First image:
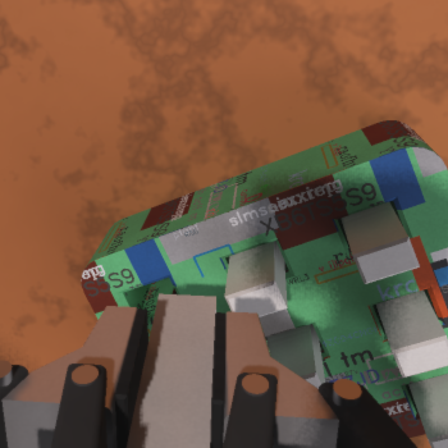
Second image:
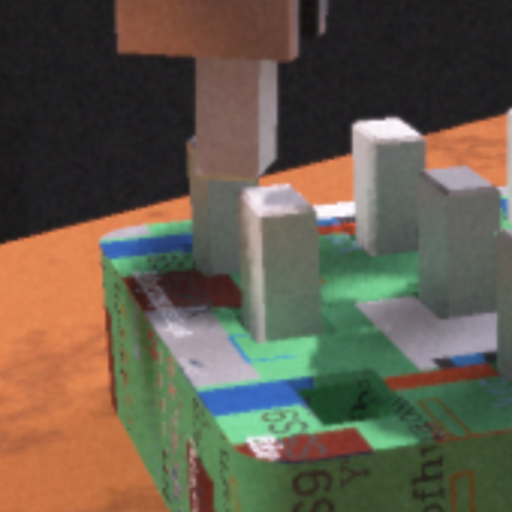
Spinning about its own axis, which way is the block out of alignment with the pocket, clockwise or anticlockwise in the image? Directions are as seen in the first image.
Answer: It's out clockwise.
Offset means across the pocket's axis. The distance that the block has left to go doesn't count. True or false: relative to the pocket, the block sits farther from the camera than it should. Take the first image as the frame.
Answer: False
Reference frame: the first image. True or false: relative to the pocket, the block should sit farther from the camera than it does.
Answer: True
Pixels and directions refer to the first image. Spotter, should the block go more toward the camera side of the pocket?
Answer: No
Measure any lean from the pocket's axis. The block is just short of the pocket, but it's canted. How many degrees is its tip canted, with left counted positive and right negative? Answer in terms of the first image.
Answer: +4°
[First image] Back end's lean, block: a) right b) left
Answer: a
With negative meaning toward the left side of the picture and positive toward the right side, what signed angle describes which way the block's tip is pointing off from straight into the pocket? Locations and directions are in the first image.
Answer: -4°
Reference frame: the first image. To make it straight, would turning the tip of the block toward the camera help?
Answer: No
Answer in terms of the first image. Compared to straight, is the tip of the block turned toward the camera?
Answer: Yes
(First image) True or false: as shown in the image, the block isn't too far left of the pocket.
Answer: True
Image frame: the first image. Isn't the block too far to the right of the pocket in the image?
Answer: Yes
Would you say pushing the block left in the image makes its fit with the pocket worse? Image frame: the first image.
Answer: No
